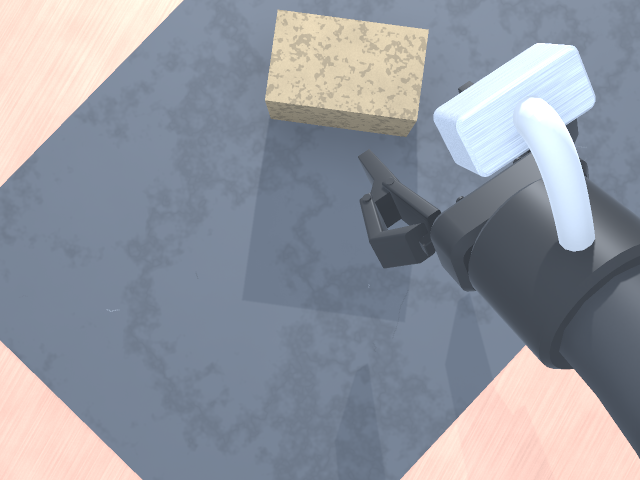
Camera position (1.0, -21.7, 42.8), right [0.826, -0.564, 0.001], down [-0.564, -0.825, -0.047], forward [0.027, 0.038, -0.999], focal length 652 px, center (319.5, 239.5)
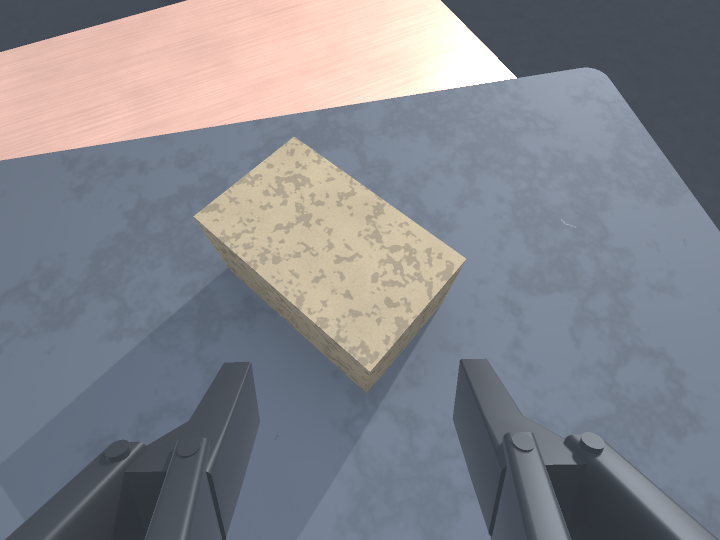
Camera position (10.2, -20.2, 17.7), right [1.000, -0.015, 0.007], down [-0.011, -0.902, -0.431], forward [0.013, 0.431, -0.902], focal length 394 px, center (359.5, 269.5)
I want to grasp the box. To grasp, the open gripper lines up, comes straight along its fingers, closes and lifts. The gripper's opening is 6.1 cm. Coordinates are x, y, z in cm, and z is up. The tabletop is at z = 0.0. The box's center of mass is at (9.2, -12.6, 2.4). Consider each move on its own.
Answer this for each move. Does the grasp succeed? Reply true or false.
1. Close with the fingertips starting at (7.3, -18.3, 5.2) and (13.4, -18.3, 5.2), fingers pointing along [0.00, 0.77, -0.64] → false
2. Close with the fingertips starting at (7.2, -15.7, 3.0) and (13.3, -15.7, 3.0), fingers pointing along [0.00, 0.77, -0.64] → false
